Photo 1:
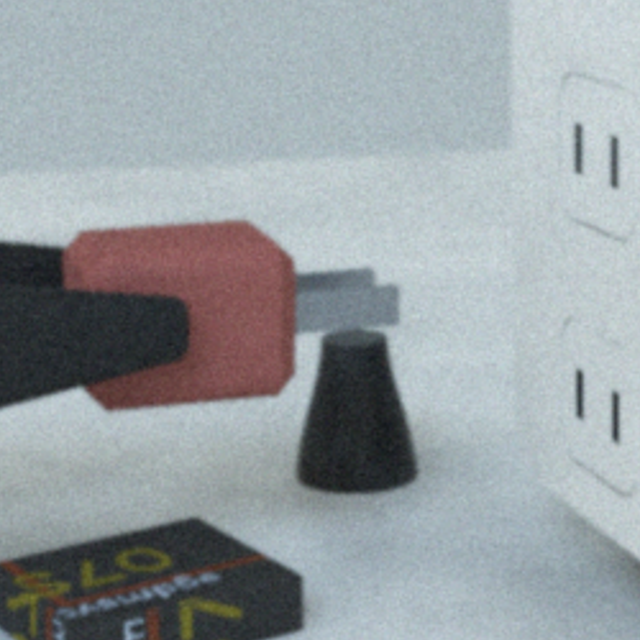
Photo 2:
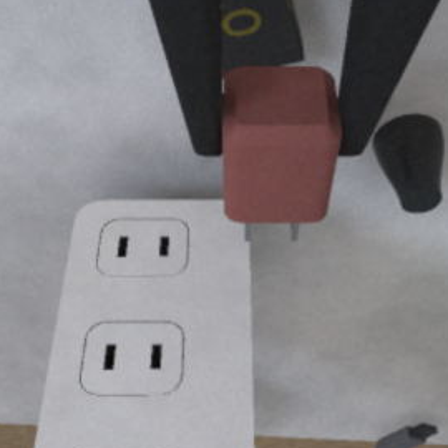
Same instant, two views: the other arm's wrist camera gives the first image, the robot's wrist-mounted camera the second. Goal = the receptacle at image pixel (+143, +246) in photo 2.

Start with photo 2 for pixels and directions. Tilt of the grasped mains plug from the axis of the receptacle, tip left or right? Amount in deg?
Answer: 0°

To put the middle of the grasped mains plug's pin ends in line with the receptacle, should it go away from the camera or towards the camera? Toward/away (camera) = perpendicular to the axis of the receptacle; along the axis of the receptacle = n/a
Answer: away

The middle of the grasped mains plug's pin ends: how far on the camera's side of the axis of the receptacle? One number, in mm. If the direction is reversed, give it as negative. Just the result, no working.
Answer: +12.7
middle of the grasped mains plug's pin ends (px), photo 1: x=386, y=295
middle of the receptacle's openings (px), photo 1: x=597, y=405
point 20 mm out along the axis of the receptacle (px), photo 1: x=469, y=420
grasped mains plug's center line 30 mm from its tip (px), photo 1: x=202, y=310
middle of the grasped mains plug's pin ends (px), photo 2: x=270, y=233
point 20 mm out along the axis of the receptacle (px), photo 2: x=135, y=205
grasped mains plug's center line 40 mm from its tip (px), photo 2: x=278, y=128
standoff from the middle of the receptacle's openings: 20.0 mm
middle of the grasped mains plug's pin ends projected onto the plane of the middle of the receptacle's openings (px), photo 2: x=267, y=273
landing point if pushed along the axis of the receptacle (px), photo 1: x=502, y=284
